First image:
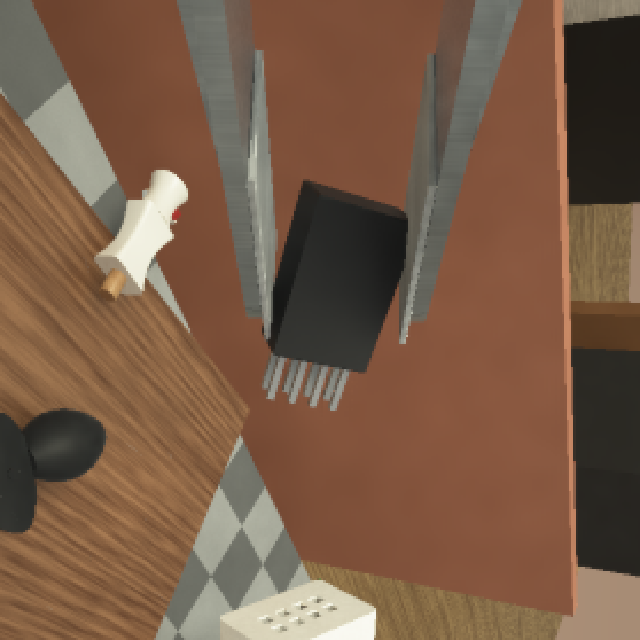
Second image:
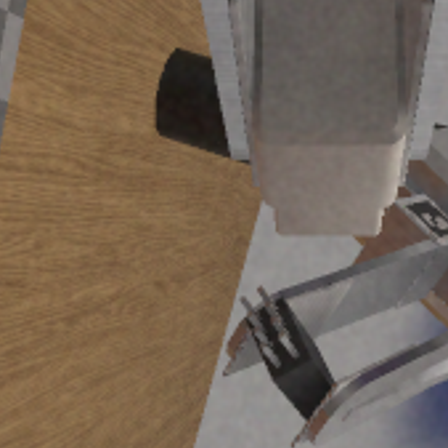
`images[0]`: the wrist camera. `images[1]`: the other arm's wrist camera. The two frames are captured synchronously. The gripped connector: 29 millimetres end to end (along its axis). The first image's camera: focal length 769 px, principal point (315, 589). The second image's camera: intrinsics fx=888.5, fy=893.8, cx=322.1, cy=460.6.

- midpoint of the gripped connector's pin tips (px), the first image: (298, 398)
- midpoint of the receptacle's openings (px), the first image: (299, 613)
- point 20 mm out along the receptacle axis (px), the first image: (300, 494)
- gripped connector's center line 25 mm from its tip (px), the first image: (351, 235)
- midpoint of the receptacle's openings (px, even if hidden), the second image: (328, 166)
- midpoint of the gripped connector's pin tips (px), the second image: (261, 316)
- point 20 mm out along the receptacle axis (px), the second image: (327, 237)
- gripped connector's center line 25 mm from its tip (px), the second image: (308, 379)
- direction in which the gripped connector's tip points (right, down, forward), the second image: [-0.31, -0.34, -0.89]
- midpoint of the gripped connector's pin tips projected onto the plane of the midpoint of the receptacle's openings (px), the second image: (246, 224)
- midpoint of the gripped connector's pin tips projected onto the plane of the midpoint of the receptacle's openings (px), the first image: (296, 573)

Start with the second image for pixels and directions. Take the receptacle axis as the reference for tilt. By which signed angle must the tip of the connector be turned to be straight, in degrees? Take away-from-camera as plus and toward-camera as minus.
-8°

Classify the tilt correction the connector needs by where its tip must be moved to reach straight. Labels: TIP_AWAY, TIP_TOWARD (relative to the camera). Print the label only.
TIP_TOWARD

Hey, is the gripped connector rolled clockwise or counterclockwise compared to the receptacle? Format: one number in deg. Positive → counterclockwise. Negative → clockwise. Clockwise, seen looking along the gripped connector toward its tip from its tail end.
-24

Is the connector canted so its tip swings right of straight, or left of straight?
Left

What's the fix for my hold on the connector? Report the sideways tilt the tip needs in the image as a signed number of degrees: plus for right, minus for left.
18°

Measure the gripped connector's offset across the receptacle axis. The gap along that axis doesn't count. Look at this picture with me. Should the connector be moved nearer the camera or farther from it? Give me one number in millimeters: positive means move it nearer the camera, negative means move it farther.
-8.2 mm

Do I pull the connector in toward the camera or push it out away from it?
Push it out away from the camera, 8.2 mm.

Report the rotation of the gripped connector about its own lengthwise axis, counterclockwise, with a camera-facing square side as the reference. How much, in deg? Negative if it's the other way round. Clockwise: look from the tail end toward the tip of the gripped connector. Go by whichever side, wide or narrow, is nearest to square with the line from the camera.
+11

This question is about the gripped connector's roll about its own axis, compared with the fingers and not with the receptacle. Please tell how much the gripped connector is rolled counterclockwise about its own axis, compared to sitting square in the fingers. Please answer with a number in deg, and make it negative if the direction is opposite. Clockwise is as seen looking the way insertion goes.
+18

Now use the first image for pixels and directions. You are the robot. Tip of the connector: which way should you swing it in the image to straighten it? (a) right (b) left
a
